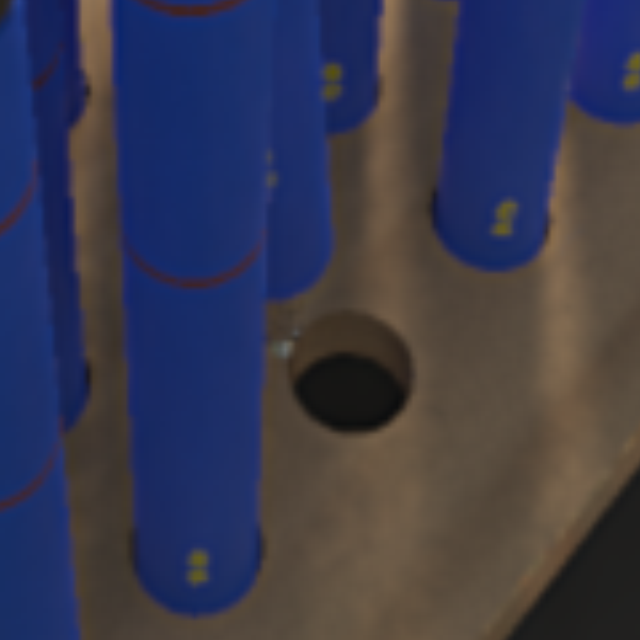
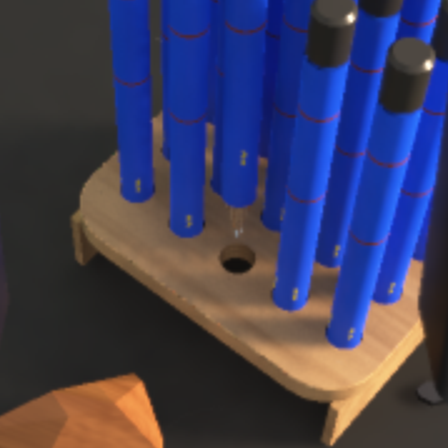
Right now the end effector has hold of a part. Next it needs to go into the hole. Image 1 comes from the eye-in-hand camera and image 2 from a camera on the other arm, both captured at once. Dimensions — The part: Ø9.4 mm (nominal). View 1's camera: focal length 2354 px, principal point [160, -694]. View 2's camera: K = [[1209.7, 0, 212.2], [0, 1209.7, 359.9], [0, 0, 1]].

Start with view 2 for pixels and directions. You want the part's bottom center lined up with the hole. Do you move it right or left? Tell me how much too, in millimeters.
0.5 mm right
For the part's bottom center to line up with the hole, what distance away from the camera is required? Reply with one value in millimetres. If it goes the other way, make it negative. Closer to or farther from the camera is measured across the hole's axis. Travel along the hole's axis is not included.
-5.7
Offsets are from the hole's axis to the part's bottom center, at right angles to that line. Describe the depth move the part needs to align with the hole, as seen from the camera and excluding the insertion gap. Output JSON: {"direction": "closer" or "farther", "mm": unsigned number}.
{"direction": "closer", "mm": 5.7}
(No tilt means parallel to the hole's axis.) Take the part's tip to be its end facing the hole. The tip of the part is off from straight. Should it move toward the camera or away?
away
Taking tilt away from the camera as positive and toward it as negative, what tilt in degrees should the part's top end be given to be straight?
-3.6°
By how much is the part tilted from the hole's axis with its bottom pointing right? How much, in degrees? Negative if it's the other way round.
1.4
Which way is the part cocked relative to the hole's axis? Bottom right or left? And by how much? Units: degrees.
1.4° right
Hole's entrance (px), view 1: [351, 371]
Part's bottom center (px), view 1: [281, 352]
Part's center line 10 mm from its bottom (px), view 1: [275, 292]
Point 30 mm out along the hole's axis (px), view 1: [367, 174]
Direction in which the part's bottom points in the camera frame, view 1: [0.08, 0.76, 0.65]
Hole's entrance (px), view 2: [237, 258]
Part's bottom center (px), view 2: [237, 236]
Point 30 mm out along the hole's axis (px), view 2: [242, 193]
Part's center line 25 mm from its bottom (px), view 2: [239, 176]
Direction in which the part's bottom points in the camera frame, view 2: [-0.01, 0.54, 0.84]
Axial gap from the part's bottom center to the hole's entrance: 2.6 mm
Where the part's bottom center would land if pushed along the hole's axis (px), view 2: [237, 241]
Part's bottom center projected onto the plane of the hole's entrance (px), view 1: [281, 368]
